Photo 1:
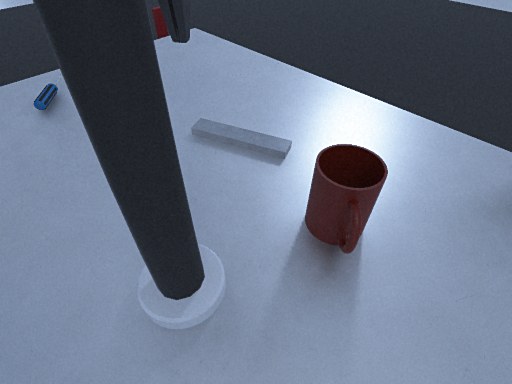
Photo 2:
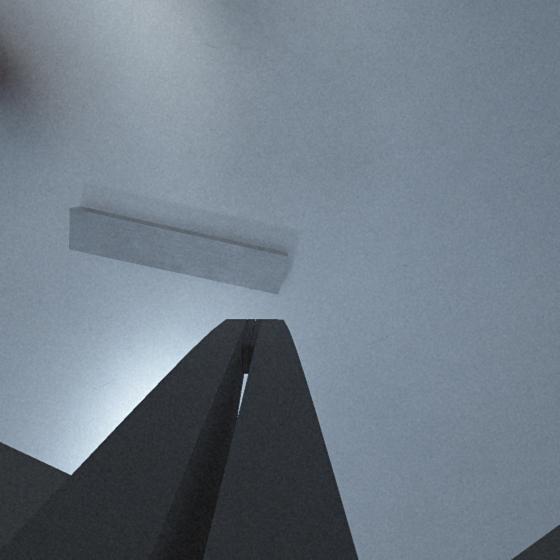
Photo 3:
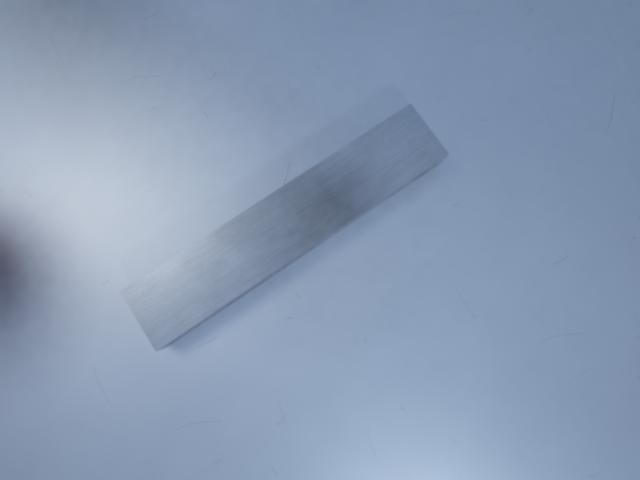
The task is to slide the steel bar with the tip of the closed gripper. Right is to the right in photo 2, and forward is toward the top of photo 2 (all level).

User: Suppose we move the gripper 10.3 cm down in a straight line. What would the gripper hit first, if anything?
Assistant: Nothing
